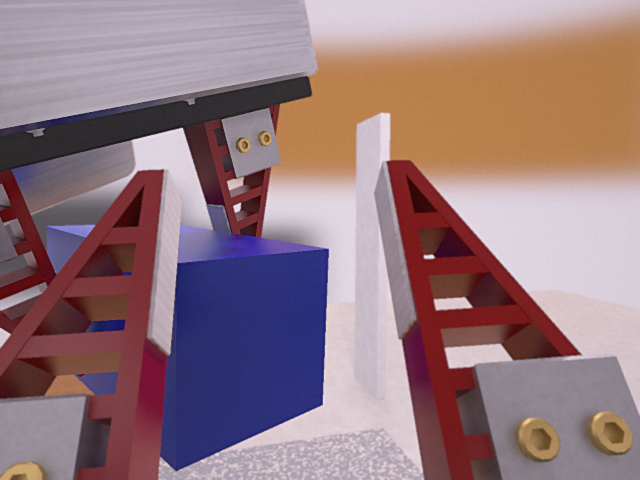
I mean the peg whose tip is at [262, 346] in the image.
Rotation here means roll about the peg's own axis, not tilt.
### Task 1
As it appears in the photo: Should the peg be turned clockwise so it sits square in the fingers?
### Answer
no

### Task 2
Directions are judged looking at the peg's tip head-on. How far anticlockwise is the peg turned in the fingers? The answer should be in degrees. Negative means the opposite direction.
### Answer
-19.0

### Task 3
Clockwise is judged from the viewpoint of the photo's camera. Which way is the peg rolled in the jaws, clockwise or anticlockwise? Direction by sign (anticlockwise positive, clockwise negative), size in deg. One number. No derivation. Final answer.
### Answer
-19.0
